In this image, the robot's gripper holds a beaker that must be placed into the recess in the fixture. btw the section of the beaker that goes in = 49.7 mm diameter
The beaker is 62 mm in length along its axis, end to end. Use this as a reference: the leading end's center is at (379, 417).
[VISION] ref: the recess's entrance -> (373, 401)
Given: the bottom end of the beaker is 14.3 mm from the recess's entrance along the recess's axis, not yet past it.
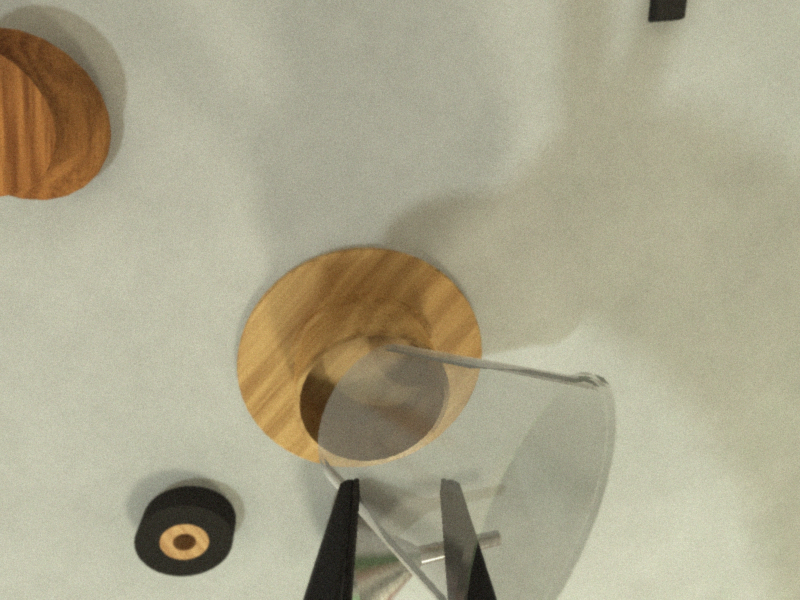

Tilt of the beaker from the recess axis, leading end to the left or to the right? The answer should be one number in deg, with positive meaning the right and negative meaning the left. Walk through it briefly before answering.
Leading end at (379, 417)
50 mm back along its center line: (511, 489)
If it were straight, that would be at (410, 540)
The difference has a component of 114.4 px to the right
At about 4.02 px/mm, that's 114.4 / 4.02 = 28.5 mm
Its back end leans asin(28.5 / 50) = 35° that way, so its leading end points to the left
Answer: -35
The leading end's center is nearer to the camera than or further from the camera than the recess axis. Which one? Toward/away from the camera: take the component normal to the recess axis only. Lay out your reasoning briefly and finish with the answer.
Leading end at (379, 417), recess at (373, 401)
Gap along the axis ≈ 14.3 mm
Pushed straight in, it lands at (374, 393)
Its miss has a component of 7.4 px nearer to the camera
Scale that way ≈ 2.39 px/mm
Offset = 7.4 / 2.39 = 3.1 mm
Answer: nearer
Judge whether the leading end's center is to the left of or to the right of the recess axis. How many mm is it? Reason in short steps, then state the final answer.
Leading end at (379, 417), recess at (373, 401)
Gap along the axis ≈ 14.3 mm
Pushed straight in, it lands at (374, 393)
Its miss has a component of 2.1 px to the right
Scale that way ≈ 2.84 px/mm
Offset = 2.1 / 2.84 = 0.7 mm
Answer: right, 0.7 mm
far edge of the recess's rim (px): (387, 457)
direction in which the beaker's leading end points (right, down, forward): [-0.71, -0.22, 0.67]
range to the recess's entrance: 18.1 cm
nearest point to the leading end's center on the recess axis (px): (379, 425)
